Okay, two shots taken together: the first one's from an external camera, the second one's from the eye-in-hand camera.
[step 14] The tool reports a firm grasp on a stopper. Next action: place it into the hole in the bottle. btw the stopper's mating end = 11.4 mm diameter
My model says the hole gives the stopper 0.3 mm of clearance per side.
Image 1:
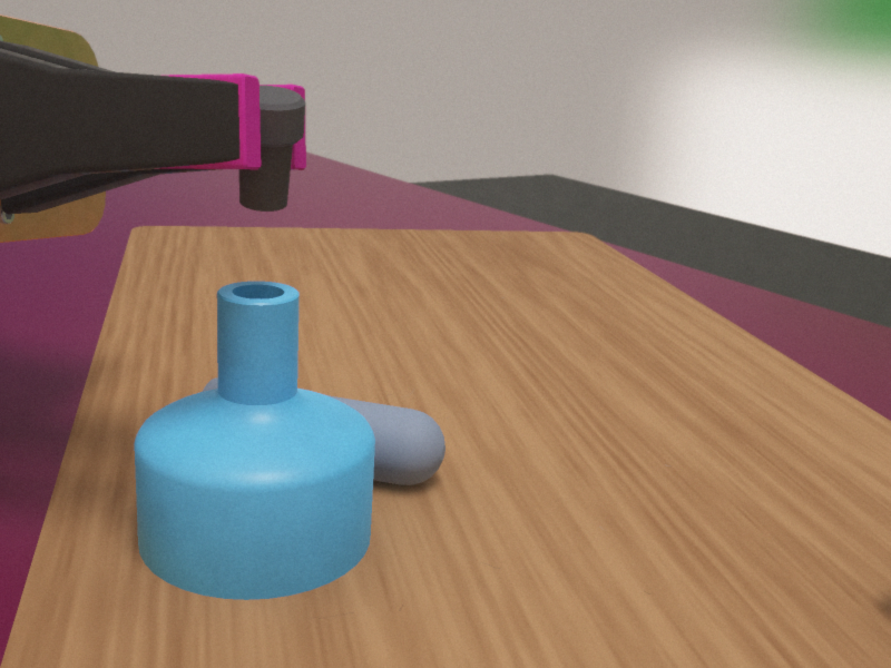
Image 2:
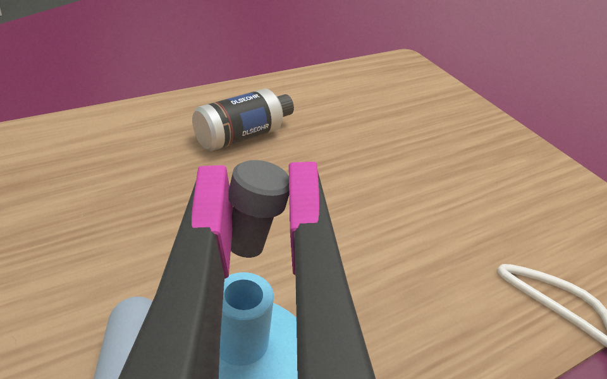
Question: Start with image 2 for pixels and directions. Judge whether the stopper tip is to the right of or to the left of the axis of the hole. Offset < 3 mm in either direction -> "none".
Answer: none

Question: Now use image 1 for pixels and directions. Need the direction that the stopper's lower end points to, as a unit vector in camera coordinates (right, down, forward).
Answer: [-0.13, 0.87, 0.48]

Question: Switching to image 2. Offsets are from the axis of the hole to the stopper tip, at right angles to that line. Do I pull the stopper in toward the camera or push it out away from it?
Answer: Pull it in toward the camera, 0.8 mm.

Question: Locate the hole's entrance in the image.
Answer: (243, 294)

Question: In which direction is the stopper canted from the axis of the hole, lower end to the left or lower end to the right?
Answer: Left

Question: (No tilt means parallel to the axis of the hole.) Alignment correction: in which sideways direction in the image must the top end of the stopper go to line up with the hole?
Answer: Left

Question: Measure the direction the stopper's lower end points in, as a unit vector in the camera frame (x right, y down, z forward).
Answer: [-0.25, 0.81, 0.53]

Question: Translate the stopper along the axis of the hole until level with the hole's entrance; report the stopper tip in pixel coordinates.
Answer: (242, 292)

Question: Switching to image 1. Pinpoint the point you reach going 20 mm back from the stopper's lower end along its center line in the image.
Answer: (267, 114)

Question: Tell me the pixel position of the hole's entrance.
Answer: (258, 291)

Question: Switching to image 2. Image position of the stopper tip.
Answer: (245, 245)

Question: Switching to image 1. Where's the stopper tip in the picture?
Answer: (263, 202)

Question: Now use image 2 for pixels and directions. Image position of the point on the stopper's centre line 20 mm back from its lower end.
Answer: (259, 188)

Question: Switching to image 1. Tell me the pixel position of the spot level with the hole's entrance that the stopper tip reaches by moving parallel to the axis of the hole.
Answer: (262, 291)

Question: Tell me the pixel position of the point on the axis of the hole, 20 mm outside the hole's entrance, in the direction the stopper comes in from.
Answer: (258, 205)

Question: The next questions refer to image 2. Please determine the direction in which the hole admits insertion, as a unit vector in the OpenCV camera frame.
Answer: [-0.11, 0.76, 0.64]

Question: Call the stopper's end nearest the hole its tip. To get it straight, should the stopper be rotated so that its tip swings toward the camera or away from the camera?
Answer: Away from the camera

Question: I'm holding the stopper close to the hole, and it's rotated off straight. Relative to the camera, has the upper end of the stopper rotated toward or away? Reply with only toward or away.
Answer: away

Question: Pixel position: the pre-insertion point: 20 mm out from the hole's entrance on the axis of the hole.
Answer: (246, 249)
